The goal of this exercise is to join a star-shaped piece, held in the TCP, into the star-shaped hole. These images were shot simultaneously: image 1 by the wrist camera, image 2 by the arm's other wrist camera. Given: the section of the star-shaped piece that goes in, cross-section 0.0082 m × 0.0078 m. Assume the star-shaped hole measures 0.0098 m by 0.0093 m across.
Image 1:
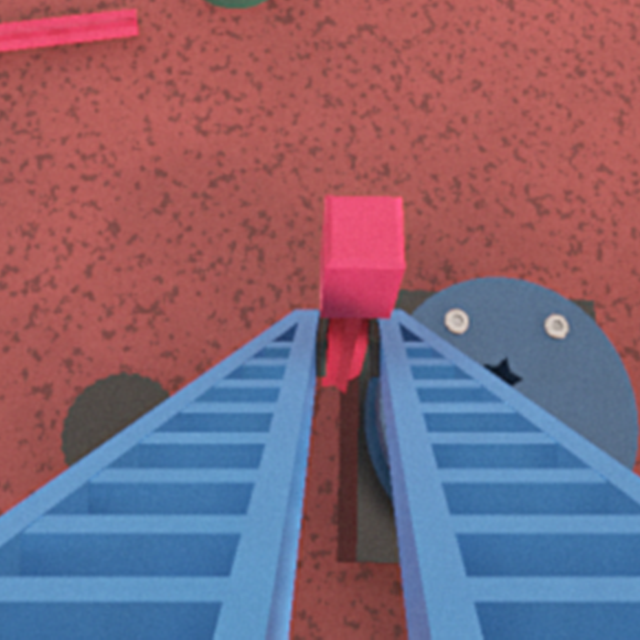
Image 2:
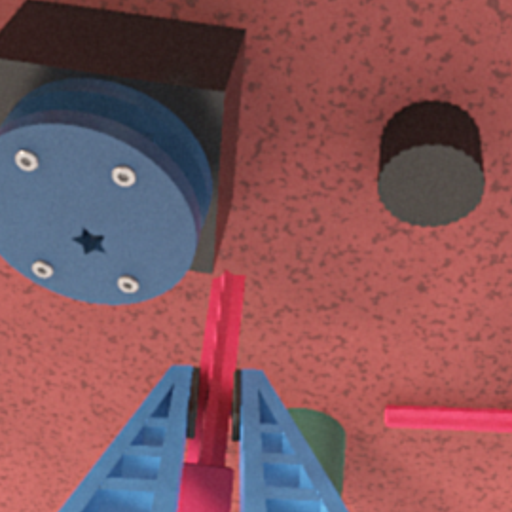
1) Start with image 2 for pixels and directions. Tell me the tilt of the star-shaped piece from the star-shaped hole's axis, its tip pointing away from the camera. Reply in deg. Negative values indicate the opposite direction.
-4
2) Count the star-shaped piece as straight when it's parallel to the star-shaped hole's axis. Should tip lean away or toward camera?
away
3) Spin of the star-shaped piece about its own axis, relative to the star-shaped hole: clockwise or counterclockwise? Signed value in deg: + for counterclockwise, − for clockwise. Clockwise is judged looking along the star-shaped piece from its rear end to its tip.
1
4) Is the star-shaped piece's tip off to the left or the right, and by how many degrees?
The left, 6°
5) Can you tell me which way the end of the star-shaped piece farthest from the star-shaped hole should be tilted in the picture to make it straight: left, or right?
Left
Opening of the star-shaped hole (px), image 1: [501, 378]
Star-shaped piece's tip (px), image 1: [338, 374]
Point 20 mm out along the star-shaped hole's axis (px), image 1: [530, 360]
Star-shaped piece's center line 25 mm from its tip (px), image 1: [345, 335]
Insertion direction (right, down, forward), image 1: [-0.15, 0.45, 0.88]
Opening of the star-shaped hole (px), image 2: [90, 242]
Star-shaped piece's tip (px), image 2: [230, 280]
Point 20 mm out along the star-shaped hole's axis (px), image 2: [63, 298]
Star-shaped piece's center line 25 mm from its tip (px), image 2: [219, 368]
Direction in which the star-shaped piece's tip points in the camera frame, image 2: [0.10, -0.74, 0.67]
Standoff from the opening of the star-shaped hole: 6.6 mm
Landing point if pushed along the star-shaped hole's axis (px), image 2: [235, 261]
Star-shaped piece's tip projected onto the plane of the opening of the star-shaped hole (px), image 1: [334, 380]
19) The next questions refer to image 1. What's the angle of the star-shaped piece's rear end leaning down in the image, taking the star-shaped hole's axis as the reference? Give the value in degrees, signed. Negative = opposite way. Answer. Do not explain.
-5
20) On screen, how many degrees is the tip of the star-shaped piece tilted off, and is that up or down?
5°, down
